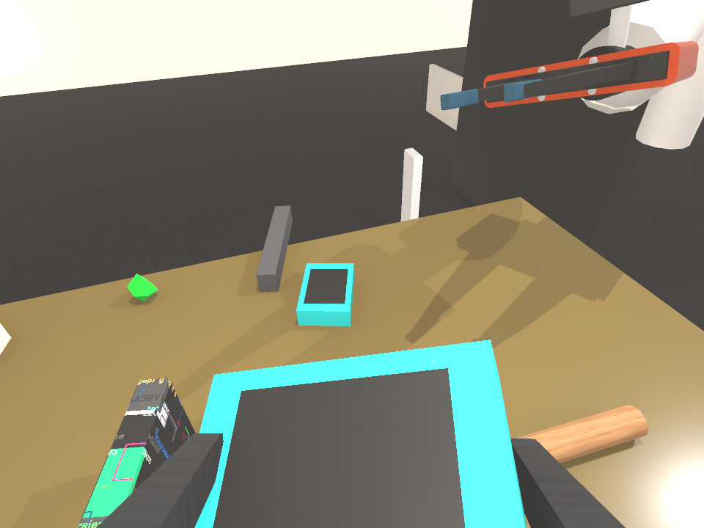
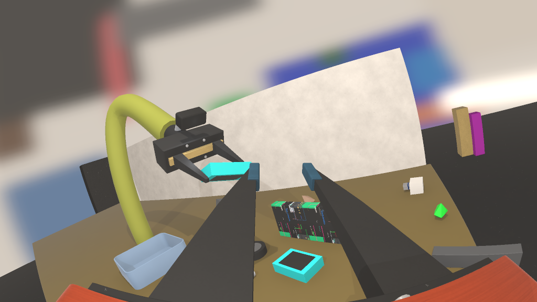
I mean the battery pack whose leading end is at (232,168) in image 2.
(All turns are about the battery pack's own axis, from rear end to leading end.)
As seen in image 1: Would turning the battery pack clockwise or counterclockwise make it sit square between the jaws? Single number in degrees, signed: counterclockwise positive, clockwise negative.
-19.3

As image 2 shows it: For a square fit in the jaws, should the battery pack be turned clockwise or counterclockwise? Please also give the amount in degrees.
counterclockwise, 19.3 deg

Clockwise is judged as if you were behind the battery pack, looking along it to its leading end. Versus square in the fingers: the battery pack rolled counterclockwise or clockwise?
counterclockwise

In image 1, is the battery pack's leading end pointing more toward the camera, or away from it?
away

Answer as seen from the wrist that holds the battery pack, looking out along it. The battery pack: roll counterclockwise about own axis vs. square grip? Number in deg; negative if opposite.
19.3
